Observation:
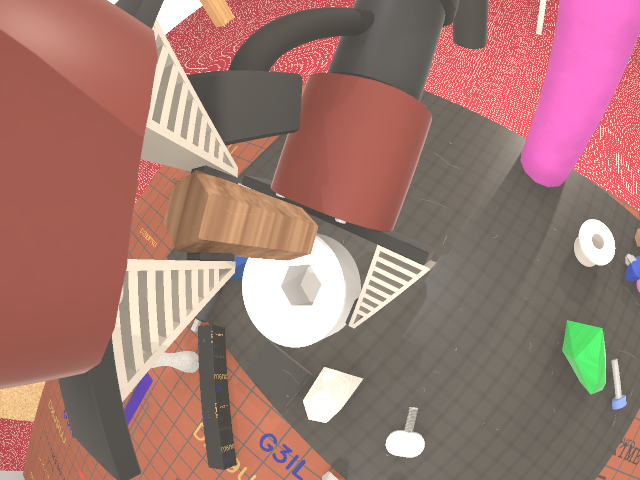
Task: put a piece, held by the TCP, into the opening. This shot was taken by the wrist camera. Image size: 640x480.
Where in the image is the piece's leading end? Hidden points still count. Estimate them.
[295, 234]
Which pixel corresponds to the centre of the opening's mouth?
[299, 285]
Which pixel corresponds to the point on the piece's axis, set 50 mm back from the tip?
[200, 213]
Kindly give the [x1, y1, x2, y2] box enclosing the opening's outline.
[281, 264, 319, 305]
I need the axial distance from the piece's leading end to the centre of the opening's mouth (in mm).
21.4 mm
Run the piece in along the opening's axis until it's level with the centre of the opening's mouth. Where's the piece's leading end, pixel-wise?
[318, 239]
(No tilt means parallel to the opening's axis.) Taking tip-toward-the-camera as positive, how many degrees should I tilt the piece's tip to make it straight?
-3 degrees
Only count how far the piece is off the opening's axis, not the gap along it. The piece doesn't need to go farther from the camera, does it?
Yes, it does.
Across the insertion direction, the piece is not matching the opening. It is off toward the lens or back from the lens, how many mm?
Toward the lens, 8.7 mm.
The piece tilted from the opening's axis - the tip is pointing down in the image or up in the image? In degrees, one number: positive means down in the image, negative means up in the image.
0
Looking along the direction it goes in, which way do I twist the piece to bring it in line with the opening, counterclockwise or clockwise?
Twist it 9° clockwise.
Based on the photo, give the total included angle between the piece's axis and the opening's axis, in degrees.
3 degrees
